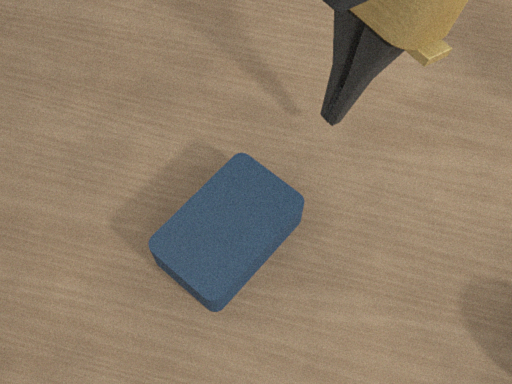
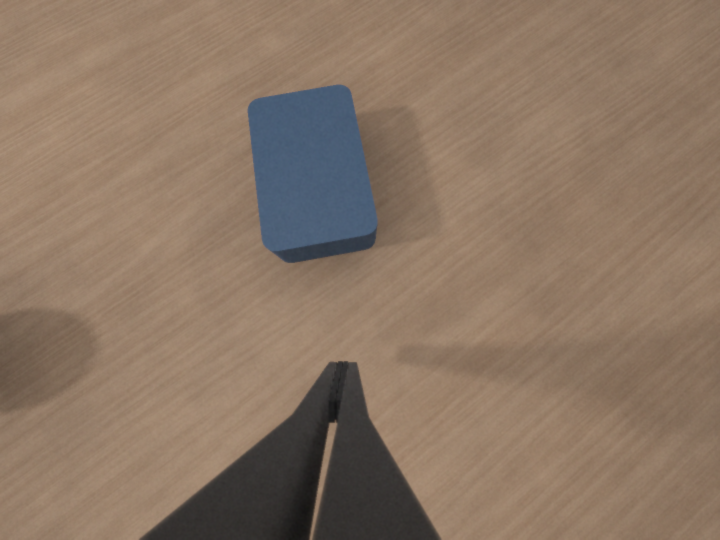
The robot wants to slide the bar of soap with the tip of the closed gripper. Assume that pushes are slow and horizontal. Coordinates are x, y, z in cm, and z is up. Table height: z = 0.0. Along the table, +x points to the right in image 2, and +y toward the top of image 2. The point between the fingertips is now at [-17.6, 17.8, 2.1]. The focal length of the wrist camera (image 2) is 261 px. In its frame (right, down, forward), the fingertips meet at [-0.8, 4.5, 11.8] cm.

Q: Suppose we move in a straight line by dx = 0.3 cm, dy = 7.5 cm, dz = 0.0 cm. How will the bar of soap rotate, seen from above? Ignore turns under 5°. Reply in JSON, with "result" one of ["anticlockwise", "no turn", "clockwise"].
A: {"result": "anticlockwise"}

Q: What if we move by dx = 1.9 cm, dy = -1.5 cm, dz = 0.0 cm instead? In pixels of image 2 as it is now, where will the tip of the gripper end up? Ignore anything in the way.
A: [386, 405]

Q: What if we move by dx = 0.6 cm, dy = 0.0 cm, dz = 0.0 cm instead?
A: [357, 369]
